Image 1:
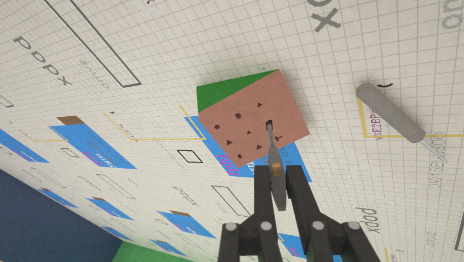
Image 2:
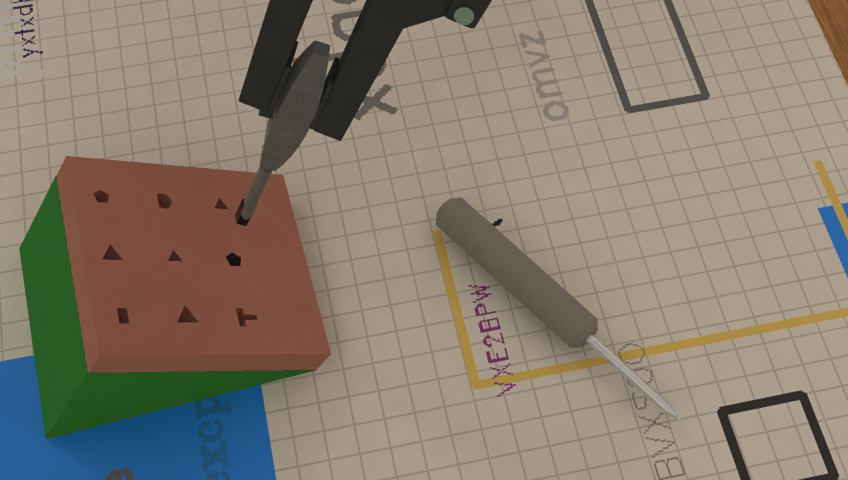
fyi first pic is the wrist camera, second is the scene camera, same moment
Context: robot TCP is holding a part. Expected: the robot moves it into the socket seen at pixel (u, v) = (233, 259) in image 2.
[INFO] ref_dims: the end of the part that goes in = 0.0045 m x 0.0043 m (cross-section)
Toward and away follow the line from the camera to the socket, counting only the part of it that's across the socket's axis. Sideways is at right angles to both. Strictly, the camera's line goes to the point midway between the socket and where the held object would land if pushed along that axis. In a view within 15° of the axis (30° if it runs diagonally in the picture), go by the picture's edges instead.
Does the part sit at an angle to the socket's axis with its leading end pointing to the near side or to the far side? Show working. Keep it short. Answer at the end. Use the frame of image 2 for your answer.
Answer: Leading end at (242, 219)
50 mm back along its center line: (295, 105)
If it were straight, that would be at (321, 109)
The difference has a component of 10.5 px to the near side
At about 2.66 px/mm, that's 10.5 / 2.66 = 3.9 mm
Its tail end leans asin(3.9 / 50) = 4° that way, so its leading end points to the far side
Final answer: far side
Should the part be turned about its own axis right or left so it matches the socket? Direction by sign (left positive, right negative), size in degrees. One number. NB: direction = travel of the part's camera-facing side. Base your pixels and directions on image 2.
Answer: -19
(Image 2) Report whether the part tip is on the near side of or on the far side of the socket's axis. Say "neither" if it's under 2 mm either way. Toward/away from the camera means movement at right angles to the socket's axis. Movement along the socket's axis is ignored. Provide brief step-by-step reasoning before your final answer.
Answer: Image 2: leading end at (242, 219), socket at (233, 259)
Image 1: leading end at (268, 122), socket at (269, 122)
Let g be the gap along the axis, d the offset away from image 2's camera, and s the offset to the right in image 2
s ≈ -4.6 mm
In image 2 it looks 10.2 mm out along the axis: 0.66 g + 0.76 d + 0.01 s = 10.2
In image 1 it looks 0.1 mm out along the axis: 0.64 g - 0.64 d + 0.42 s = 0.1
Solving: g = 8.9 mm, d = 5.7 mm
Final answer: far side
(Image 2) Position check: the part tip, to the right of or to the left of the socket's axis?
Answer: left
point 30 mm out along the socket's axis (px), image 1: (279, 148)
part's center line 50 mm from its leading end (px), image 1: (277, 178)
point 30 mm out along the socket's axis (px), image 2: (278, 199)
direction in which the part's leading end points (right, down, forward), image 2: [-0.37, 0.55, 0.74]
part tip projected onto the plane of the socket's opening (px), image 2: (229, 237)
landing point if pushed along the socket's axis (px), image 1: (265, 115)
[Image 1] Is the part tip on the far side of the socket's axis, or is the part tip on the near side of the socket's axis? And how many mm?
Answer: near side, 7.4 mm
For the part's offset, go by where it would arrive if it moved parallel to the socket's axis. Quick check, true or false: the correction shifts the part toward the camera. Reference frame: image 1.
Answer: False
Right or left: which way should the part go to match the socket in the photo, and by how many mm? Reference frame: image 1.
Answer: Right, 0.7 mm
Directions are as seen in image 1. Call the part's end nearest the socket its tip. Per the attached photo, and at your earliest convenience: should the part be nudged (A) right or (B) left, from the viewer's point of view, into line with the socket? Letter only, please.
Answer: A
